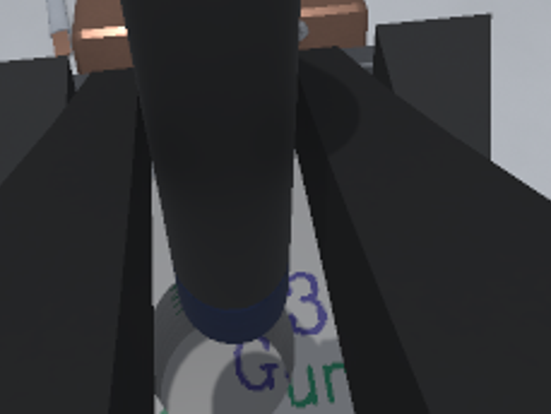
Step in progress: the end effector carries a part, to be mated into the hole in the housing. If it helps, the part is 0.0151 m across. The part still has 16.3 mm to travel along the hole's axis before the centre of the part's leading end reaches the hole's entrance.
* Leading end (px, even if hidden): [233, 283]
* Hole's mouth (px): [219, 344]
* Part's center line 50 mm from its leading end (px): [216, 70]
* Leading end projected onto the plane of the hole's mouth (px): [236, 327]
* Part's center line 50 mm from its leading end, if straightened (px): [216, 70]
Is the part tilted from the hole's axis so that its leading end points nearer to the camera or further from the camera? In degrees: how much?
0°
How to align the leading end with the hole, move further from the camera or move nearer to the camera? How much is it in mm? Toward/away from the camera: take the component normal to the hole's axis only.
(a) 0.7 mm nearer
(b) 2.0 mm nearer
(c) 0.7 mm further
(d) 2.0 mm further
b
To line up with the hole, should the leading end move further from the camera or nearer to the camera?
Nearer
